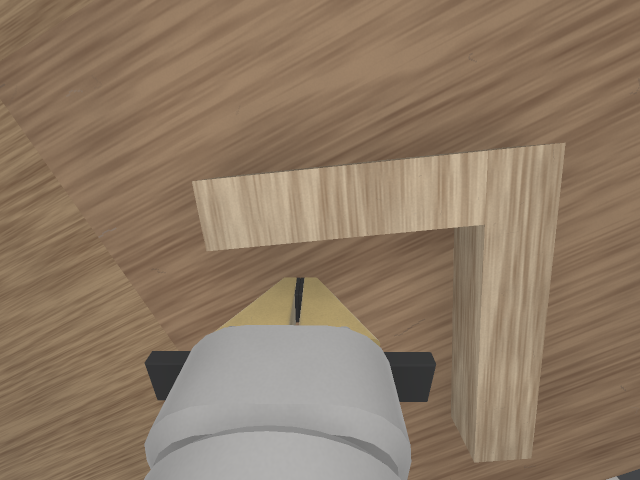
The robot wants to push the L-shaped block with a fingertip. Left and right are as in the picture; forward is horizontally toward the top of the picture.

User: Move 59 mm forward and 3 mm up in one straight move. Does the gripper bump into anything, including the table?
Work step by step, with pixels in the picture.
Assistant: Path of the gripper's tip: (301, 290) to (299, 168)
Height above the table: 6 mm to 8 mm
After 24 mm, a finger hits the L-shaped block at (283, 231).
Answer: Yes.
